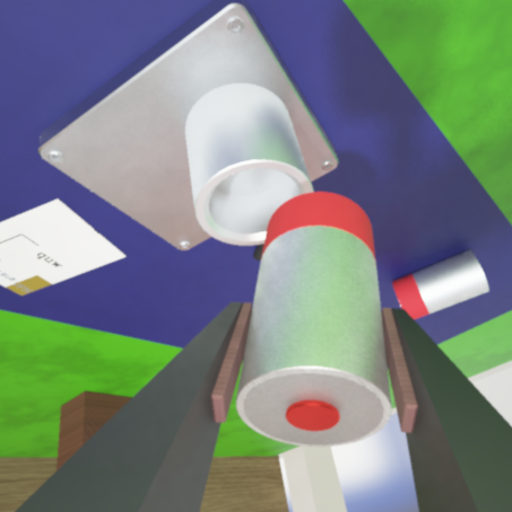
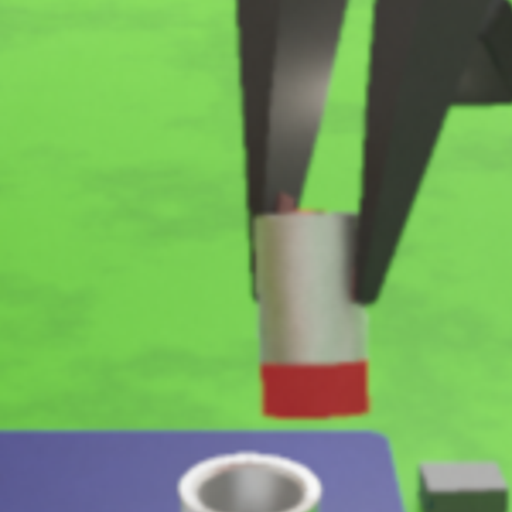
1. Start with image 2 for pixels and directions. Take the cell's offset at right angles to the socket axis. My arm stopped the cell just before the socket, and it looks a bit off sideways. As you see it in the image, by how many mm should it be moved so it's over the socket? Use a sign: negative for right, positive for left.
+20 mm

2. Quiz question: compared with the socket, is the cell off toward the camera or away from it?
Toward it

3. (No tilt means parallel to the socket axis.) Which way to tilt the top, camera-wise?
Toward the camera.

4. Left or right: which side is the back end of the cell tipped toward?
Left

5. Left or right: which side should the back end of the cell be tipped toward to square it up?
Right

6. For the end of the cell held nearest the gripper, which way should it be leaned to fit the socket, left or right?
right
